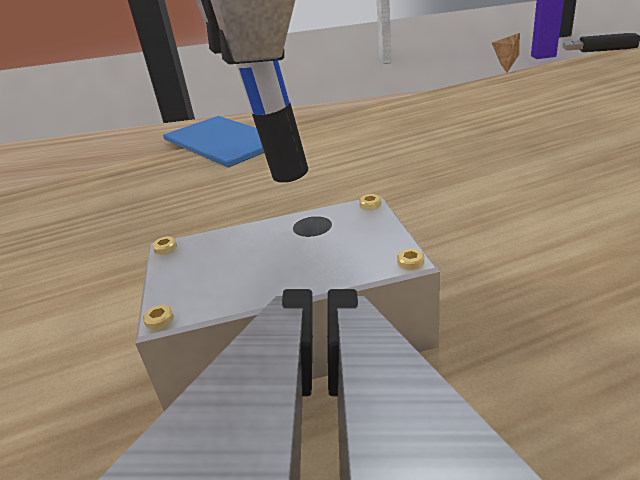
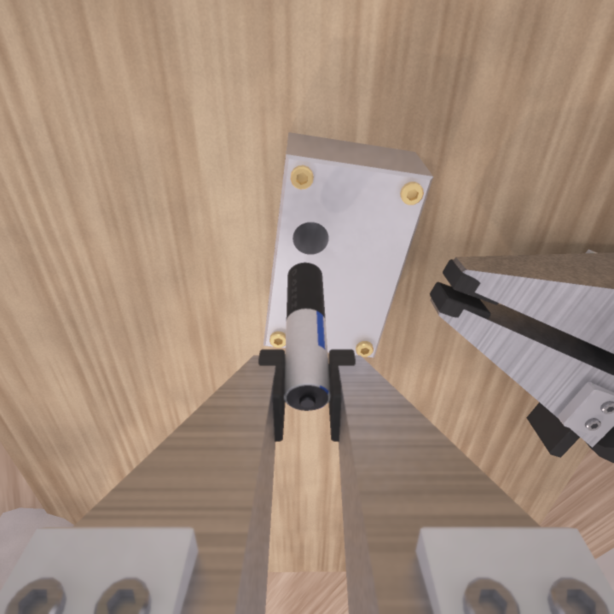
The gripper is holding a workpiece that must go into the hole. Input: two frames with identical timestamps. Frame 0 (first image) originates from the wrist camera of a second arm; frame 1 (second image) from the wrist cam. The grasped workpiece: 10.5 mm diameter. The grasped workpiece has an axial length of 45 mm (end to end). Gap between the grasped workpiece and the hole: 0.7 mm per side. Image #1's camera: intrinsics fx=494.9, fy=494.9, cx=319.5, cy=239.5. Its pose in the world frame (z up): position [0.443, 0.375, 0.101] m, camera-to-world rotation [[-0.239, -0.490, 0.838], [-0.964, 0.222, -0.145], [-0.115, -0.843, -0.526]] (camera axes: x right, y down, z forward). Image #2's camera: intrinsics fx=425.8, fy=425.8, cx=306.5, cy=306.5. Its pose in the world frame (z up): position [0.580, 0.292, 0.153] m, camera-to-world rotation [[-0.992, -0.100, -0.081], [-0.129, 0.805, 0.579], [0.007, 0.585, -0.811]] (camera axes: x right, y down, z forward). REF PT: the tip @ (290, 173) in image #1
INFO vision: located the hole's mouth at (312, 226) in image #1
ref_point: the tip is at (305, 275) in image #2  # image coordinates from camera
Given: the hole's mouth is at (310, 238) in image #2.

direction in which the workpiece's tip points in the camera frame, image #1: [0.23, 0.80, 0.56]
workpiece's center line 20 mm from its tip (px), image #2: (305, 322)
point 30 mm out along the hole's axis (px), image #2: (312, 289)
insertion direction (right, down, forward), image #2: [-0.01, -0.58, 0.81]
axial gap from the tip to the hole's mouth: 0.017 m
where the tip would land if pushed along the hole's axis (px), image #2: (304, 248)
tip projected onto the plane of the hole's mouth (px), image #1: (299, 226)
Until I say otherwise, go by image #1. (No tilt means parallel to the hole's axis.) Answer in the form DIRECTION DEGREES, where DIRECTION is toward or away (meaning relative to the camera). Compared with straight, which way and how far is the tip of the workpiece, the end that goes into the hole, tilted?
away 2.4
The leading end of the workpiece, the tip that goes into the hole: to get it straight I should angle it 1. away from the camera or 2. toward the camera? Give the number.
2
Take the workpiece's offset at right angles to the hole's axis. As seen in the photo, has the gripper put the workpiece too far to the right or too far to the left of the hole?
It has put it too far to the left.
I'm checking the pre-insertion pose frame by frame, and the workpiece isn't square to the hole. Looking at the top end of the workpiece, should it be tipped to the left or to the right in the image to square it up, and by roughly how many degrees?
To the right, about 6.8°
